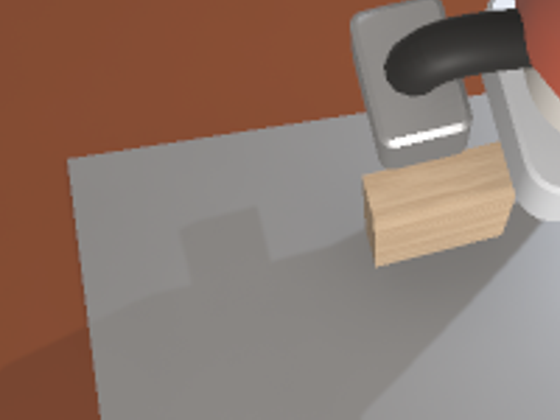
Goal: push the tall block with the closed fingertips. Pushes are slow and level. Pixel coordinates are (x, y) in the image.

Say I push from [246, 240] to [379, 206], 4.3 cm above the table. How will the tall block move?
It slides along with almost no turn.
